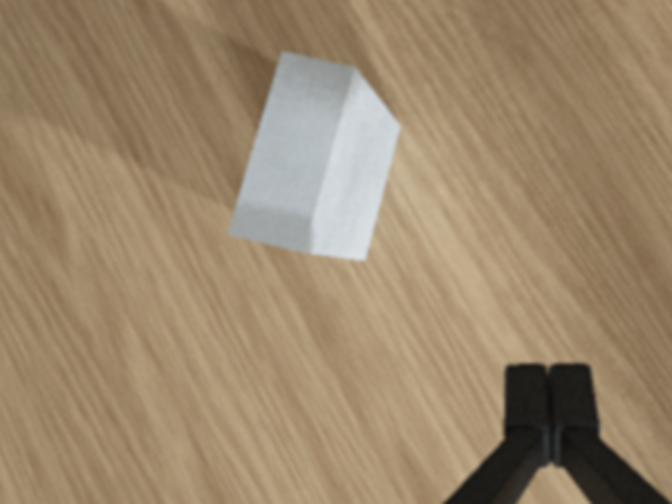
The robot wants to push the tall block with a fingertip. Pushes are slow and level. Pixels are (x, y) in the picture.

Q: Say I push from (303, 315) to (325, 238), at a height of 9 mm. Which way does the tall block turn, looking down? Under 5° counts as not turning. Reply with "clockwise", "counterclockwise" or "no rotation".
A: no rotation
